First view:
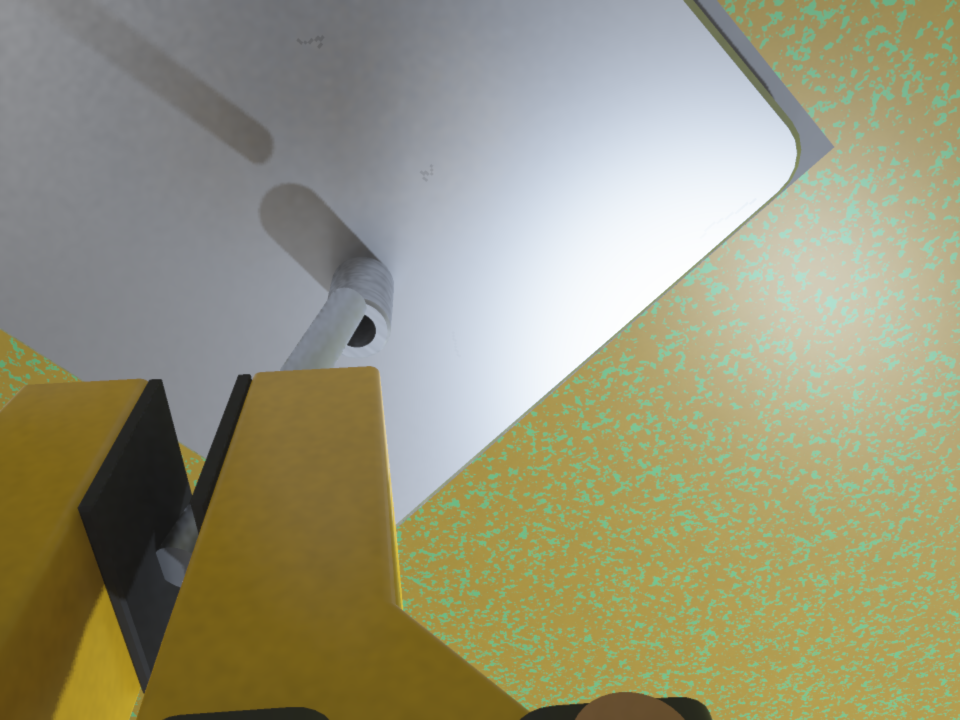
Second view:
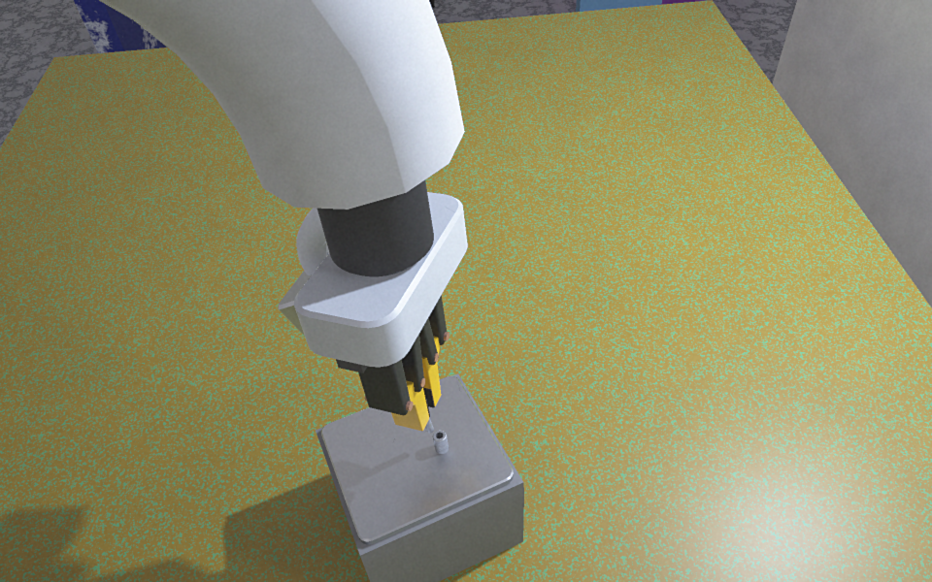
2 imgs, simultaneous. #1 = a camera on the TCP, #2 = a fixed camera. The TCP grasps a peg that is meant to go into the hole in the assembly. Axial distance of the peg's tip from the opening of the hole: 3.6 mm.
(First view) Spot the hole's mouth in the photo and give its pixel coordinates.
[356, 330]
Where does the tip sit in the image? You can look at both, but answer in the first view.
[347, 304]
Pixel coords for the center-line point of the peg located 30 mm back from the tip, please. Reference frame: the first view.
[225, 498]
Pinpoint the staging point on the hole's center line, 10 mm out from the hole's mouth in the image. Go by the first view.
[349, 375]
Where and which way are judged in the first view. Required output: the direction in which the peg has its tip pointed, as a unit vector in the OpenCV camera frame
[0.17, -0.54, 0.82]
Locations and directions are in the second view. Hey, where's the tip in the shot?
[430, 429]
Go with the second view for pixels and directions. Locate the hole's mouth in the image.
[439, 435]
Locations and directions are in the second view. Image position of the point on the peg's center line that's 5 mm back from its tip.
[428, 426]
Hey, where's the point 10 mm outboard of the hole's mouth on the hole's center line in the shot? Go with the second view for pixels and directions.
[437, 424]
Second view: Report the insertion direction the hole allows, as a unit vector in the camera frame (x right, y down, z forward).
[0.09, 0.74, 0.66]
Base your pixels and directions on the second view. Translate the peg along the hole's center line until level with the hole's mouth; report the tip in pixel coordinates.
[431, 433]
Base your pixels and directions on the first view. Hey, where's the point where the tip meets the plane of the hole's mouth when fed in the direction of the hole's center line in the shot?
[350, 290]
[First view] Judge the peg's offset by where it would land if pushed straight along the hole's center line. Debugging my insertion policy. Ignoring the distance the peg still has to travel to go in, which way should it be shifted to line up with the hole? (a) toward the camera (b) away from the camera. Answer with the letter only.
b
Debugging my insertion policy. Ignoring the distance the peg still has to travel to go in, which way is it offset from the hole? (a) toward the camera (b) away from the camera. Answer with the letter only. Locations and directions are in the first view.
a
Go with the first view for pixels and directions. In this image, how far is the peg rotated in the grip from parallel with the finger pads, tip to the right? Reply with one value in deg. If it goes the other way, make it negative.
14
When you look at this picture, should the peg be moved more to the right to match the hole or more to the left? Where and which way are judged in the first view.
right
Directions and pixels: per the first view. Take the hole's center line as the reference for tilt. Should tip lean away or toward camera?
away
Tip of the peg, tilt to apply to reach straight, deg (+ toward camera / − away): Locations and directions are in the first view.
-7°
